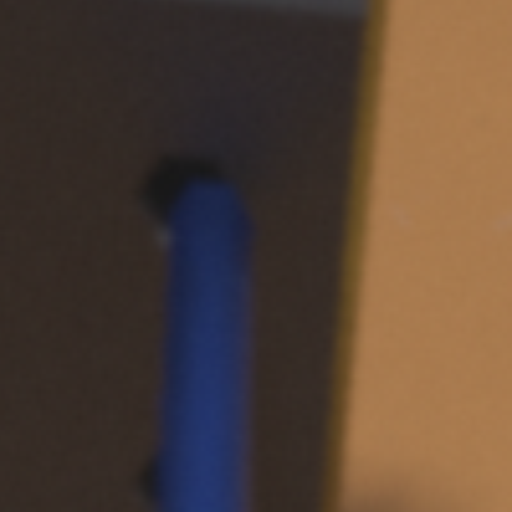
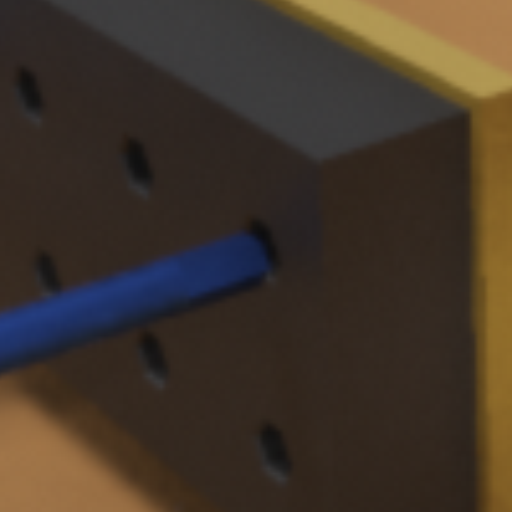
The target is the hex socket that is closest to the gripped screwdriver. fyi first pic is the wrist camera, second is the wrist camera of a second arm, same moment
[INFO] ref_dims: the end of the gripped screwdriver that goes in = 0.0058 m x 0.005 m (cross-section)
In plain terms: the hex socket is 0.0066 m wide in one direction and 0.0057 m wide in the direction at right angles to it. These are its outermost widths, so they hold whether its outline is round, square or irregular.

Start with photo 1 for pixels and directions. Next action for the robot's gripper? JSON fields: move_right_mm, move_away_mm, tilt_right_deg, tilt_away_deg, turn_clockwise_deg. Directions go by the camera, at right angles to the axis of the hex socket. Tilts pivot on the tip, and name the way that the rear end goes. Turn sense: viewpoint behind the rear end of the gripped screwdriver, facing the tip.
{"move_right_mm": -1.9, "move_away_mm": 0.3, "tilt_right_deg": -2, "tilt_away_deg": 2, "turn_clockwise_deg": 0}
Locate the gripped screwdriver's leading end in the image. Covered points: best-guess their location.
(211, 216)
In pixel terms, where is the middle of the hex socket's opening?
(186, 201)
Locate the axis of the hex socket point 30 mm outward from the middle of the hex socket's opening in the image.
(156, 472)
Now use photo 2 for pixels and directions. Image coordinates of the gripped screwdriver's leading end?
(255, 258)
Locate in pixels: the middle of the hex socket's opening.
(260, 248)
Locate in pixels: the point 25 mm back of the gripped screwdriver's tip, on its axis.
(45, 329)
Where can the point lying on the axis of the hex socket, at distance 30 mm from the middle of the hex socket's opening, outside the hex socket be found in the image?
(3, 338)
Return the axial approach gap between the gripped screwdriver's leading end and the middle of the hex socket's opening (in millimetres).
1.8 mm
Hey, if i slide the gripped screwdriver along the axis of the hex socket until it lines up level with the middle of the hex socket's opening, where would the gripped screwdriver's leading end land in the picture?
(270, 253)
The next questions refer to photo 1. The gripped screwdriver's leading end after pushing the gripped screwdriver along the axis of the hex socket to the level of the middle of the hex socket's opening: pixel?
(213, 201)
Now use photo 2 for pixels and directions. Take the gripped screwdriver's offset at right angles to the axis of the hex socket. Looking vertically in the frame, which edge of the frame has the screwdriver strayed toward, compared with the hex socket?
The bottom edge
